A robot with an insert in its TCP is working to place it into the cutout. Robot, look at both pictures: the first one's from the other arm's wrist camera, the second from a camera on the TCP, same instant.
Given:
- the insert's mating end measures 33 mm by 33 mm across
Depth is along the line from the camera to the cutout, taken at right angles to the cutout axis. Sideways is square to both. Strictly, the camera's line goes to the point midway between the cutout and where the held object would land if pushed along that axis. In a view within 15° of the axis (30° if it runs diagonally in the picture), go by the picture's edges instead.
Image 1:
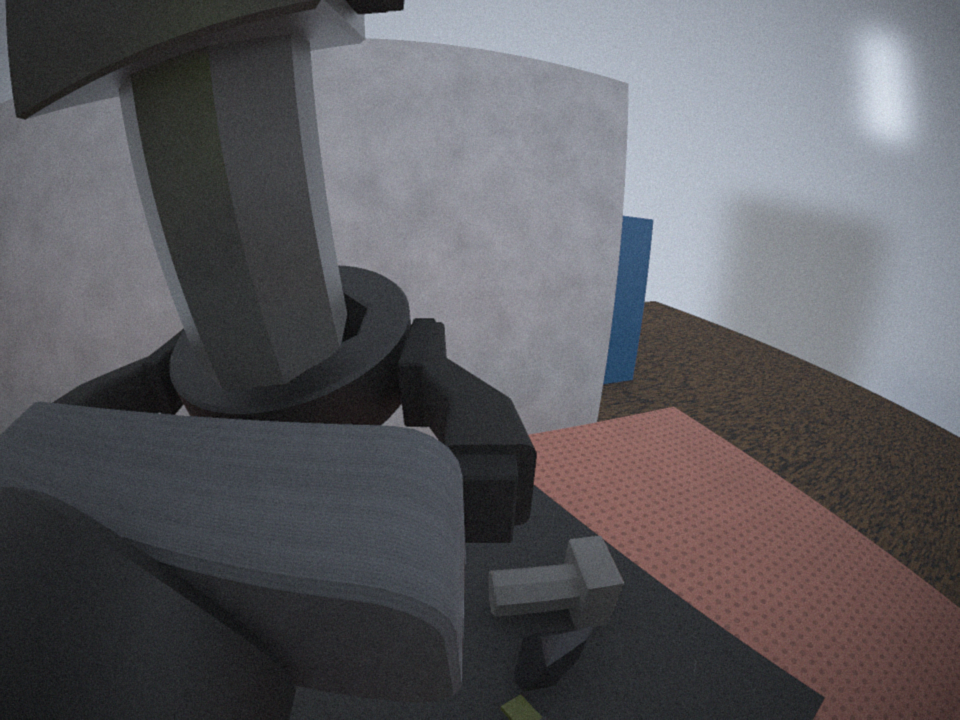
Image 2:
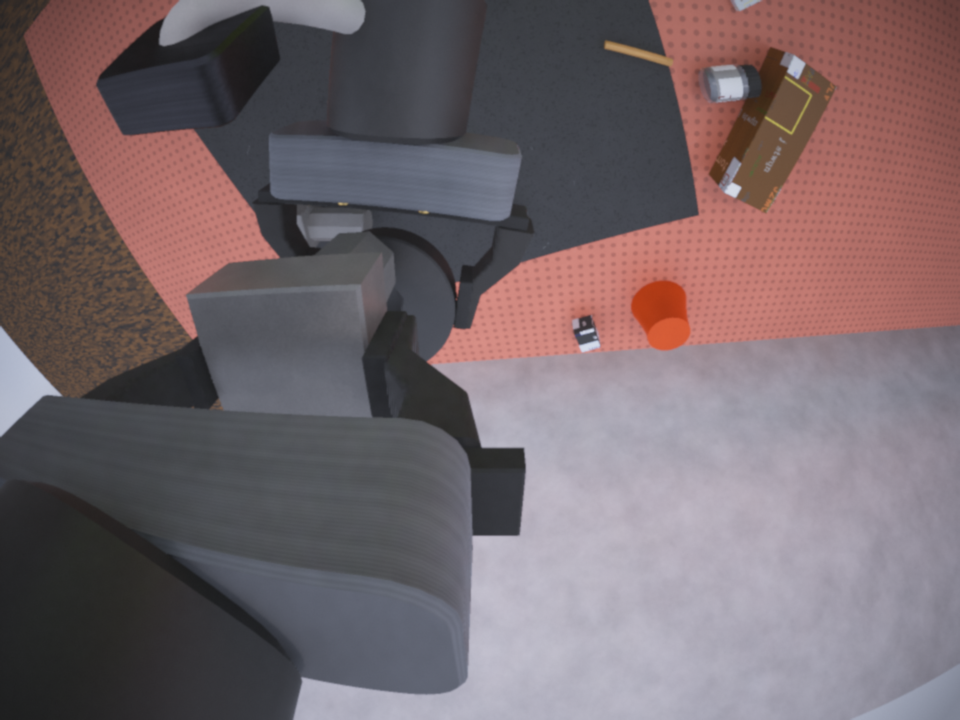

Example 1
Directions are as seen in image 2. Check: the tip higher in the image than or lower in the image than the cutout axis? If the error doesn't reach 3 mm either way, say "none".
Higher
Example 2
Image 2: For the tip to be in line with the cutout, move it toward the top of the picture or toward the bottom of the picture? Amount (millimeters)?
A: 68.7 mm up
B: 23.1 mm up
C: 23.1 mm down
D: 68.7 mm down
C
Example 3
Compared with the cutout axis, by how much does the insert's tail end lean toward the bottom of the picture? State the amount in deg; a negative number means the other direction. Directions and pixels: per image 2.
1
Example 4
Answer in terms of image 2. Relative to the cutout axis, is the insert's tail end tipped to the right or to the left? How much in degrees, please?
0 degrees
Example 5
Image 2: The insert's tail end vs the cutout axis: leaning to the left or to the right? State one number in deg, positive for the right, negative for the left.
0
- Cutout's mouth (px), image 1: [304, 320]
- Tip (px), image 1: [274, 342]
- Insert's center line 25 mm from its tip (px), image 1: [243, 237]
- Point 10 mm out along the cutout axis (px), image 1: [296, 288]
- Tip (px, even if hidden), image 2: [358, 267]
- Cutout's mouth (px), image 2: [366, 307]
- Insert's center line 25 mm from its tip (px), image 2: [342, 289]
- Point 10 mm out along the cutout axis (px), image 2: [361, 316]
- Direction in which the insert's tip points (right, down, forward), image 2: [-0.01, -0.52, 0.85]
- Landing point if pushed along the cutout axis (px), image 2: [363, 261]
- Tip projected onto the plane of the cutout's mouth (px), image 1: [284, 373]
